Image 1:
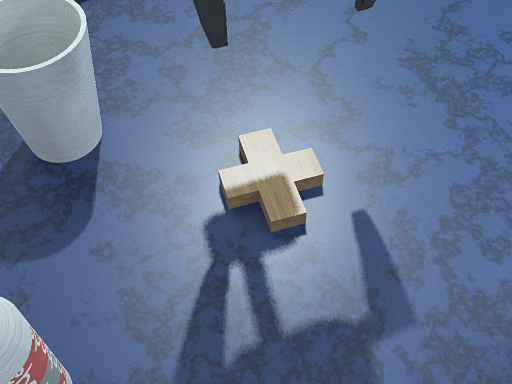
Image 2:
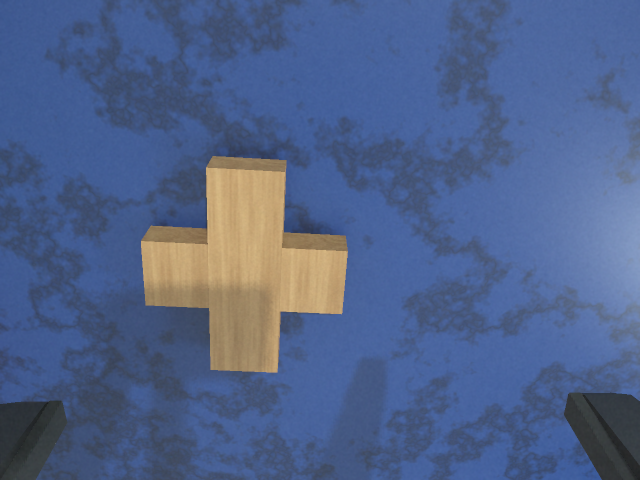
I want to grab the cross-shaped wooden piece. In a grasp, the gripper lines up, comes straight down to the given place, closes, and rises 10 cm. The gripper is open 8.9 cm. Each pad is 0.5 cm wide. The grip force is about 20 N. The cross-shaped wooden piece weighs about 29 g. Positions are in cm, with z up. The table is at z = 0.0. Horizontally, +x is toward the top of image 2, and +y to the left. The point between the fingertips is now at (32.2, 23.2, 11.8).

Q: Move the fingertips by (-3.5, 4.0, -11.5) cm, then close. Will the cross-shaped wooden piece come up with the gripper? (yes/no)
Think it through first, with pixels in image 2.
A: Open fingertips: (97, 277) and (326, 274)
Their height above the table: 0.2 cm
Way in: a finger hits the cross-shaped wooden piece at (328, 293).
Answer: no

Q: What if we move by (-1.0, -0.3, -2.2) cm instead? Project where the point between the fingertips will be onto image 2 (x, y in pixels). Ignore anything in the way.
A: (328, 373)

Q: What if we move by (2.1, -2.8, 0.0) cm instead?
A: (489, 303)

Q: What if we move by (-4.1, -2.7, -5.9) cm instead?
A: (403, 378)

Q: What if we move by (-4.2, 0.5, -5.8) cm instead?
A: (299, 384)
